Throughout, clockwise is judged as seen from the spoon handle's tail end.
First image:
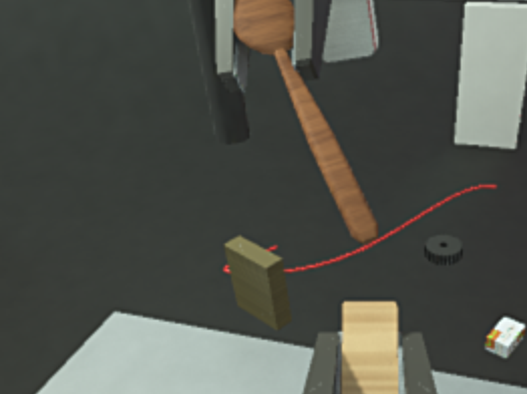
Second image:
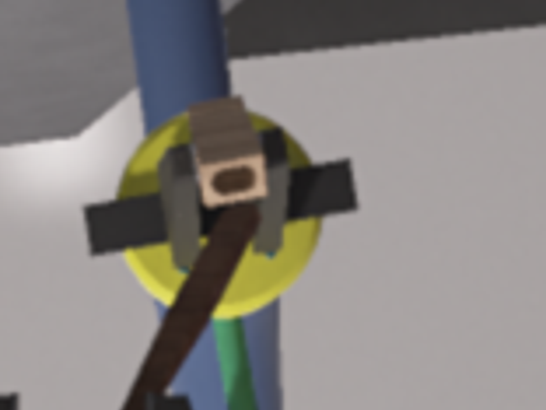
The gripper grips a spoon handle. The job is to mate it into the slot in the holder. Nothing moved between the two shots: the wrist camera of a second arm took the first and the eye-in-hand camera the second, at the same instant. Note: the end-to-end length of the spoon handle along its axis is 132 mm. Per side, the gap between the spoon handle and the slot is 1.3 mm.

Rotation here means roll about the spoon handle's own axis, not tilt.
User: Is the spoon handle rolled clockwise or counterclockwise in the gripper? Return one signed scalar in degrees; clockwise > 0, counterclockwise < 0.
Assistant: -18
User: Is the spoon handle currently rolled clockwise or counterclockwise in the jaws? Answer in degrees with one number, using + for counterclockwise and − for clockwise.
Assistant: 18
